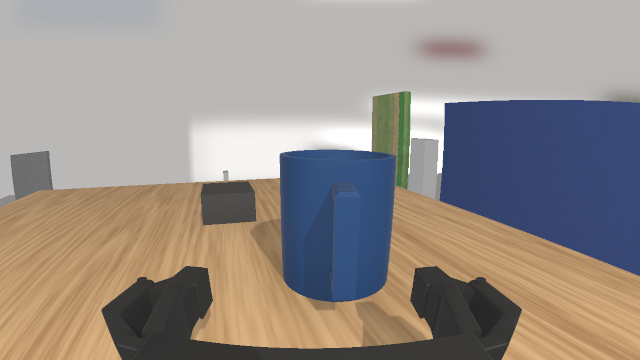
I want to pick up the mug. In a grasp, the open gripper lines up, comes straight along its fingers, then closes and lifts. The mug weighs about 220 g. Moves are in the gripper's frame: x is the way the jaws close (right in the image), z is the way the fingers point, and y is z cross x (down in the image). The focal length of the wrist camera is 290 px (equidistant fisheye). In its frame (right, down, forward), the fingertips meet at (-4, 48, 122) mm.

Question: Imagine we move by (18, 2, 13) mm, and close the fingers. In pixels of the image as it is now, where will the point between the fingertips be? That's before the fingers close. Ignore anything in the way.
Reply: (349, 278)

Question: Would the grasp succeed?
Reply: No
